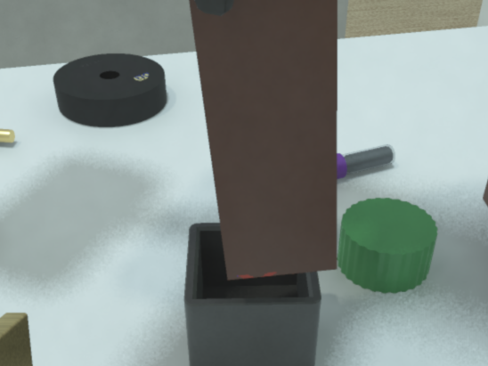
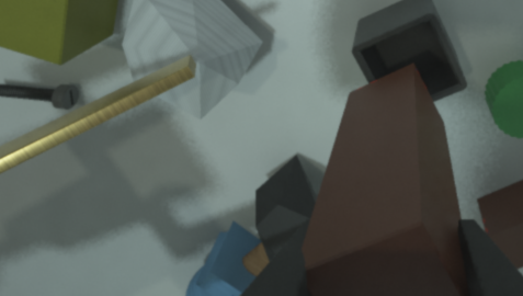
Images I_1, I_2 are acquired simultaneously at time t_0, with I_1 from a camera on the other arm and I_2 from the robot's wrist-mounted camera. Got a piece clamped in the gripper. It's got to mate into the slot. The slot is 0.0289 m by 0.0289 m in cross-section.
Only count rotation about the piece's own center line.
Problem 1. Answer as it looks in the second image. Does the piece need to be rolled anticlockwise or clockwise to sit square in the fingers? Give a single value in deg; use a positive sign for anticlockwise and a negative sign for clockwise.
-27
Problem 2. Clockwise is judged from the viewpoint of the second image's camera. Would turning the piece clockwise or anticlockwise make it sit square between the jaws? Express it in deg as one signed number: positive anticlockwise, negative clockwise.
-27
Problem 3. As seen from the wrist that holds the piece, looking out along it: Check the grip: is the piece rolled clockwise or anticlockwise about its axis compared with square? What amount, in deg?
anticlockwise, 27°
